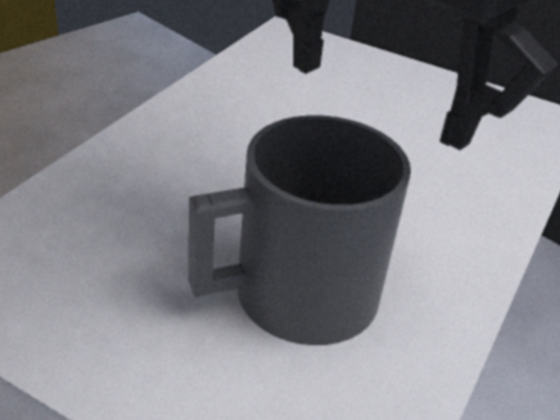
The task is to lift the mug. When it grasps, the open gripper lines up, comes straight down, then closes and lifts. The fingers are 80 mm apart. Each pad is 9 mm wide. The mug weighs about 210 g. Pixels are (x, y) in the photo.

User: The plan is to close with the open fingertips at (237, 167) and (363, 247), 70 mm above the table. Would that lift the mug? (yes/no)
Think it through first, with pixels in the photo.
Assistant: Way in: clear.
The fingers overlap it by 18 mm from their tips.
Width at the pads: 71 mm
Once gripped, the pads press on it about 20° from head-on.
Weight: about 210 g
Center of mass: (305, 240), 15 mm horizontally from the middle of where it's gripped
The pads can hold that.
Answer: yes
